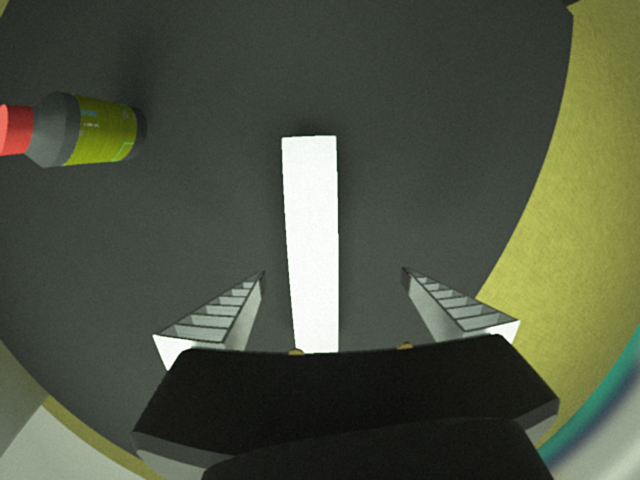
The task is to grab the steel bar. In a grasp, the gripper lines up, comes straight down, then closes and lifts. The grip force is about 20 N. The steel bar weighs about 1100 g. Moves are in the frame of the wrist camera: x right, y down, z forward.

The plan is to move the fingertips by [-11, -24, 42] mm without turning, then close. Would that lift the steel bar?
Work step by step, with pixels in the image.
Open fingertips: [263, 239] and [370, 237]
Their height above the table: 5 mm
Way in: clear.
The fingers overlap it by 19 mm from their tips.
Width at the pads: 34 mm
Once gripped, the pads press on it head-on.
Weight: about 1100 g
Center of mass: [313, 254], 11 mm horizontally from the middle of where it's gripped
The pads can hold that.
Answer: Yes.

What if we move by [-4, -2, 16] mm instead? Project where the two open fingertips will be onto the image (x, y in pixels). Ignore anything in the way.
[265, 272] and [388, 269]

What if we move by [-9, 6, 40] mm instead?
[265, 278] and [372, 276]
